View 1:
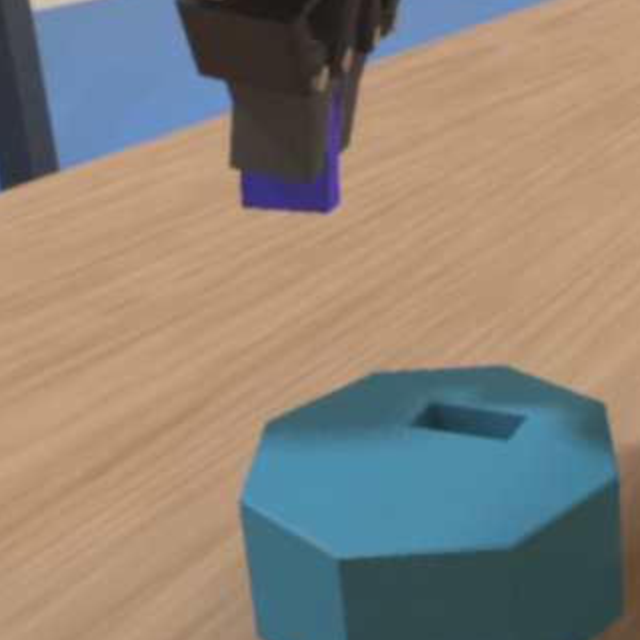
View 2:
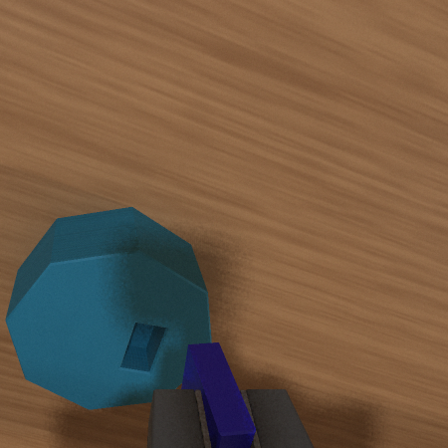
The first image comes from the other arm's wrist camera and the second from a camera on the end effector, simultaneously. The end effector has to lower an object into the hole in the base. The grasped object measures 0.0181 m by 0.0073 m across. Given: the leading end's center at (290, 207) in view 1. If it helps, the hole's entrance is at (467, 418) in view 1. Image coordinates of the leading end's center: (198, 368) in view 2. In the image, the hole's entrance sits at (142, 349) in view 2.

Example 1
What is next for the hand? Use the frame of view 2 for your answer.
Tilt the object's back end 5° left and 5° toward the camera, pivoting on its leading end. Turn it 13° clockwise, as seen from its back end. Move the object 14.7 mm left and 32.8 mm away from the camera. Then slide it straight in.
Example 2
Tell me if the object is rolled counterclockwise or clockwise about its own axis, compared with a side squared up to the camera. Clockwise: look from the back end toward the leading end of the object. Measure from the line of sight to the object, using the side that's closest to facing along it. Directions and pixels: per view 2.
clockwise
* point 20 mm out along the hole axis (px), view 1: (461, 328)
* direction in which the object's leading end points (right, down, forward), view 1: [-0.03, 0.97, 0.23]
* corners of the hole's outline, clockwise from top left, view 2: (135, 323), (166, 329), (149, 373), (120, 368)
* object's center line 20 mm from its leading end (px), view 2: (226, 447)
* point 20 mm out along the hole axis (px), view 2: (148, 395)
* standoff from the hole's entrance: 42.3 mm
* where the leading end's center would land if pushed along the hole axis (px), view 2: (172, 268)
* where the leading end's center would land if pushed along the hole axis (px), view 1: (311, 396)
